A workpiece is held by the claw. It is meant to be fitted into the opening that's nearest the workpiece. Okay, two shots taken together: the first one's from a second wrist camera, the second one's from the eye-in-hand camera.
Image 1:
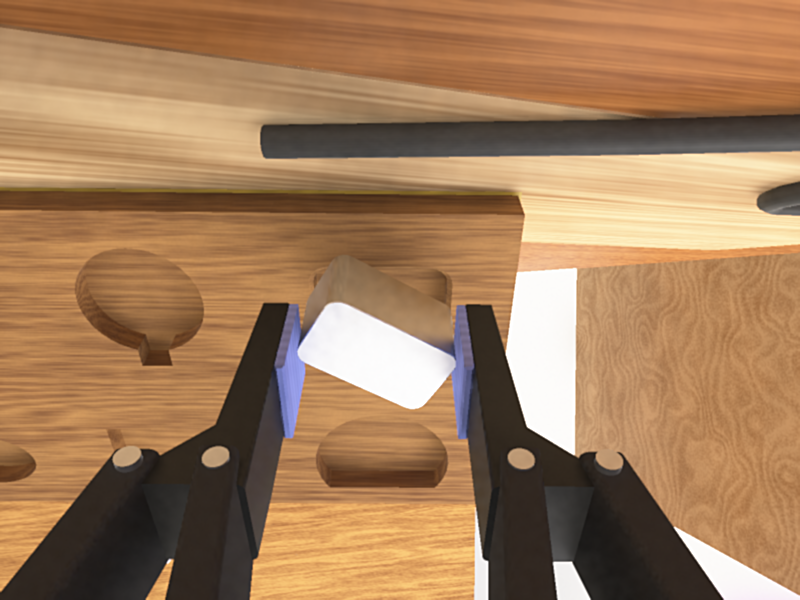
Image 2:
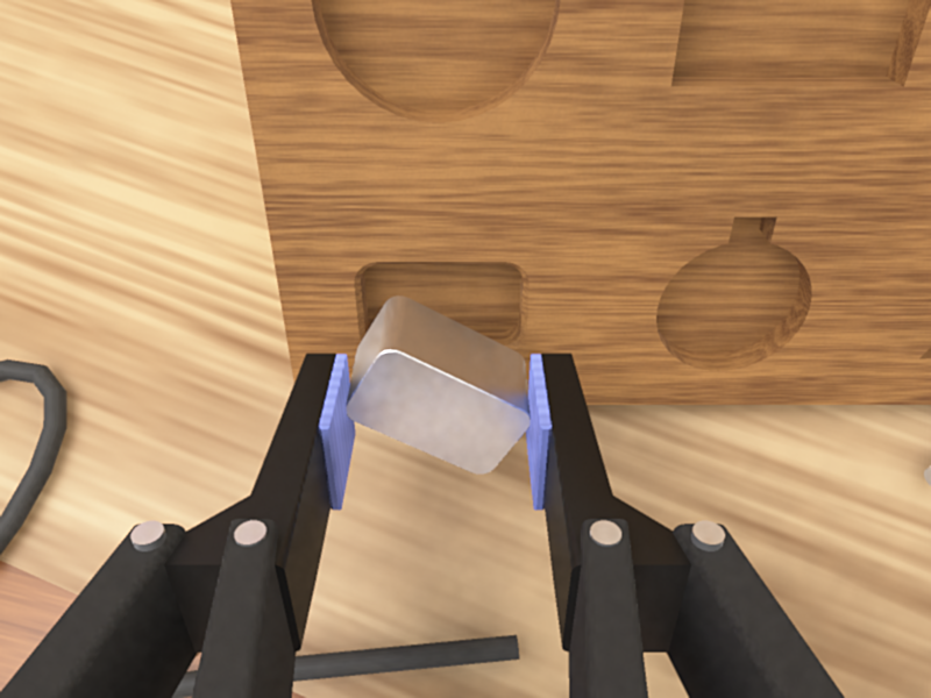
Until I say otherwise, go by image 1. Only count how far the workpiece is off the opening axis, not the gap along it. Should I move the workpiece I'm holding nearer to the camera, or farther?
I should move it farther.
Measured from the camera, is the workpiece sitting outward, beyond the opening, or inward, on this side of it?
Inward
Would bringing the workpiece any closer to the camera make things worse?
Yes
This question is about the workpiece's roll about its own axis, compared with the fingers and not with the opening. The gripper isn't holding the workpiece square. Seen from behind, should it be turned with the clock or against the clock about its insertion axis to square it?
It should be turned against the clock.
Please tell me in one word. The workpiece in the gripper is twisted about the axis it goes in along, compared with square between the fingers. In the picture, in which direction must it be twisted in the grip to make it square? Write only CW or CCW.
CCW
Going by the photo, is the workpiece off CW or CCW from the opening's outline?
It's off 31° CW.
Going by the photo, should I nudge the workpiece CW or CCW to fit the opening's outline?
Nudge it 31° CCW.
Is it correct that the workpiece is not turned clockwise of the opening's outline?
No
